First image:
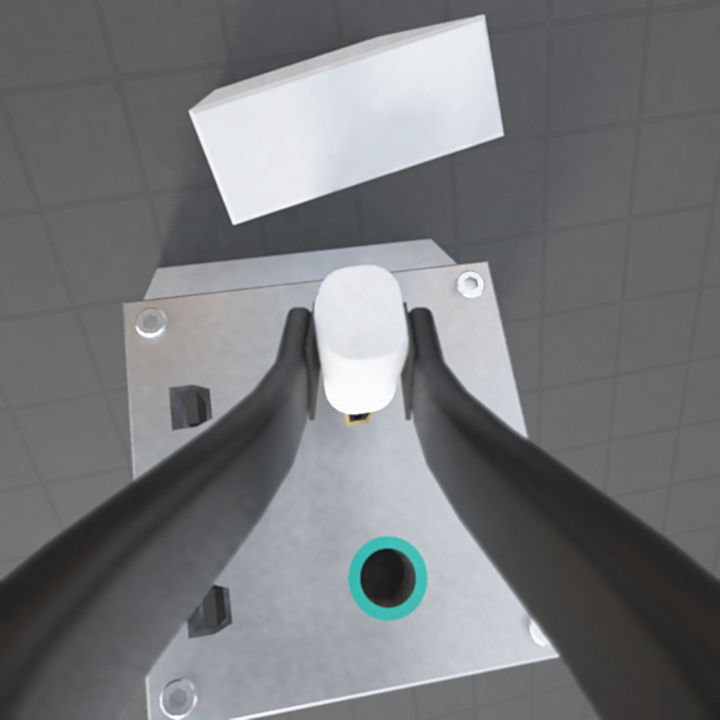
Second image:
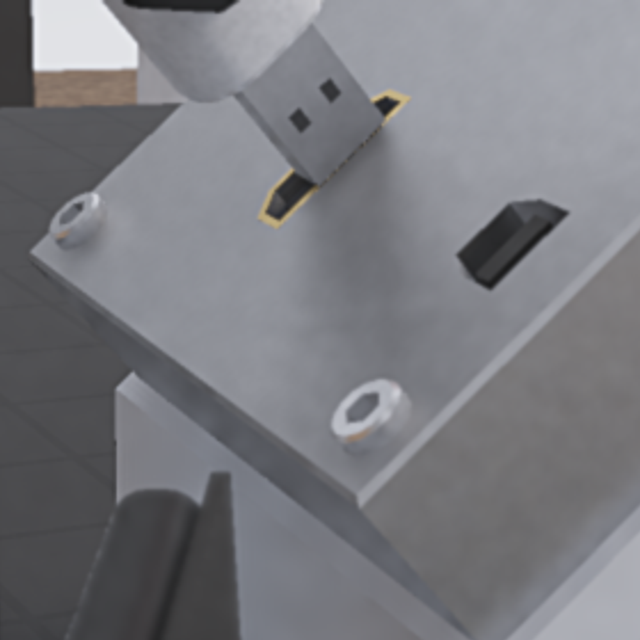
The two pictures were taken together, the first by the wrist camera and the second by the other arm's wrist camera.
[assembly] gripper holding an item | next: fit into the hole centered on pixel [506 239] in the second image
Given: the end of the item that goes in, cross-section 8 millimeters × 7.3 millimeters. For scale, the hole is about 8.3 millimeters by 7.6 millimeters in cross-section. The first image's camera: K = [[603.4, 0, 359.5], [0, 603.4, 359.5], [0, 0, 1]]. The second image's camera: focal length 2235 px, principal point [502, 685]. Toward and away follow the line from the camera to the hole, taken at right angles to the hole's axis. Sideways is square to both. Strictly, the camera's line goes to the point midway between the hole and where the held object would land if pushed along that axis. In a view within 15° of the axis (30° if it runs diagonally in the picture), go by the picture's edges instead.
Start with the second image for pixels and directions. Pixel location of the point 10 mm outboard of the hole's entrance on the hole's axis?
[431, 139]
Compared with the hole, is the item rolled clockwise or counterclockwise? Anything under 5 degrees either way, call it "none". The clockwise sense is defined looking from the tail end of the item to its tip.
none
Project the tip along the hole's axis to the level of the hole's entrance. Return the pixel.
[337, 148]
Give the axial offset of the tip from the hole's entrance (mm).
0.4 mm
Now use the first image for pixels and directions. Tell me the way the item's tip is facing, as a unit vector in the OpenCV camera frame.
[-0.02, 0.28, 0.96]
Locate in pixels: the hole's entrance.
[190, 406]
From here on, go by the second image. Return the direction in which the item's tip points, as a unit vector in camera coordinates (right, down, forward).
[0.51, 0.55, 0.65]
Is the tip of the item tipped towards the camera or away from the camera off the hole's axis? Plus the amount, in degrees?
away, 4 degrees
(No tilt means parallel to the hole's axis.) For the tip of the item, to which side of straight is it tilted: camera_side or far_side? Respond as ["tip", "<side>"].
["tip", "far_side"]
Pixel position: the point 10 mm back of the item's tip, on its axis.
[266, 57]
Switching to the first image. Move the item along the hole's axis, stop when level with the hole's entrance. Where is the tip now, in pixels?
[357, 388]
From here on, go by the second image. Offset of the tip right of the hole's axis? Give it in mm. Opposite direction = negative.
-6.2
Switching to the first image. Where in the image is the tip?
[357, 388]
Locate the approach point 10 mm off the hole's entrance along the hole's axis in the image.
[179, 394]
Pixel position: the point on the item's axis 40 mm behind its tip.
[361, 316]
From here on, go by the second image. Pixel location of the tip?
[334, 144]
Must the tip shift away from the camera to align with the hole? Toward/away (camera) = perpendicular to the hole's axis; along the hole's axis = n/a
no
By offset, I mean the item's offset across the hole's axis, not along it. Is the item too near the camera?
No
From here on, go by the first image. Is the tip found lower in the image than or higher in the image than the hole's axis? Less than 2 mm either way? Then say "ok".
higher
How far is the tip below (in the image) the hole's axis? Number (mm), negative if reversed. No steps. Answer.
-3.9
